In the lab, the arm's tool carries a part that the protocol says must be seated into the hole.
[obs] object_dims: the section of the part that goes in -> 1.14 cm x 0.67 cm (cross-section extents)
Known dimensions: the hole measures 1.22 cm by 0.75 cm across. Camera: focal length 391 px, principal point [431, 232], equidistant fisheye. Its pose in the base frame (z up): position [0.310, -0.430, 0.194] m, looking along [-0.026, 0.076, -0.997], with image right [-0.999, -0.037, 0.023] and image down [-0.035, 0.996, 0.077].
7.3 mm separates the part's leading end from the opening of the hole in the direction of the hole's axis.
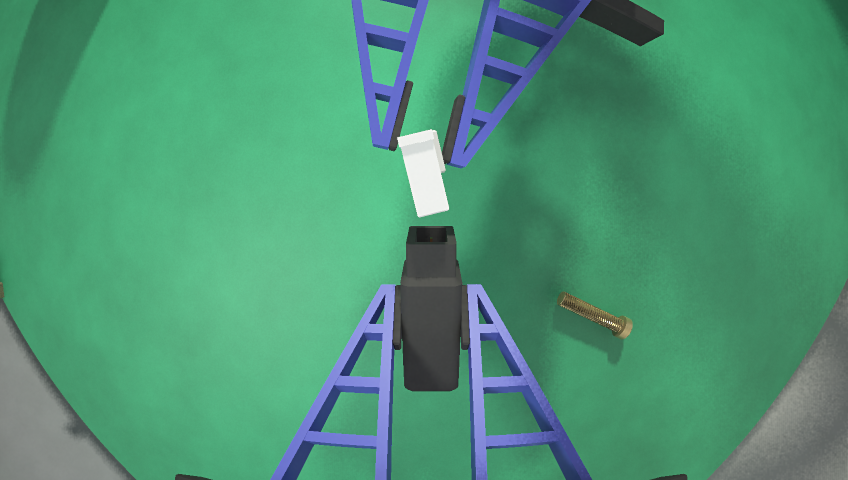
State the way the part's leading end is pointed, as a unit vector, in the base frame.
[-0.27, 0.96, -0.12]
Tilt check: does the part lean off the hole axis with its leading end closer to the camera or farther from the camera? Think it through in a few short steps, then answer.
If it were straight, the part would be seen about 78° from end-on
It's seen about 82° from end-on
Its rear end leans 82 - 78 = 4° farther from the camera, so its leading end points closer to the camera
So: closer
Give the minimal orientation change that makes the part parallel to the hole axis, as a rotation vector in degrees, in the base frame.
[-4, -3, -13]
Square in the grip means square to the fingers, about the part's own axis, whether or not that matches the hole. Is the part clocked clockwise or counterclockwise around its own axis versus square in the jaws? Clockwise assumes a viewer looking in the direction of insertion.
clockwise
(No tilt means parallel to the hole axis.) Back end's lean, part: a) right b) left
b
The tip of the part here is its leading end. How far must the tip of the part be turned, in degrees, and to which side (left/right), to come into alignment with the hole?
13 degrees, left
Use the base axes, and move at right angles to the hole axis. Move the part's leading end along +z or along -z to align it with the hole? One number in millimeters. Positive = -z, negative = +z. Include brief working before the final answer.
Move right ≈ -0.2 mm, along [-1.00, -0.04, 0.02]
Move farther from the camera ≈ 6.1 mm, along [-0.02, -0.20, -0.98]
z: -0.2 × 0.02 + 6.1 × -0.98 = -6.0 mm
So: 6.0
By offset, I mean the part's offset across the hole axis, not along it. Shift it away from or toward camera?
Away
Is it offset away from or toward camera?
Toward
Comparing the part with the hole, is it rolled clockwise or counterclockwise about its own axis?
counterclockwise
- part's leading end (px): [432, 210]
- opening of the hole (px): [431, 234]
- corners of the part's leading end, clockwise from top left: [416, 210], [444, 203], [449, 210], [418, 217]
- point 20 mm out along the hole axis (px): [431, 151]
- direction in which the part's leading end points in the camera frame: [0.23, 0.95, 0.20]
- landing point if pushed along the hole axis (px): [432, 241]
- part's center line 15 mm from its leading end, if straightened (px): [432, 142]
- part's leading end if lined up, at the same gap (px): [431, 204]
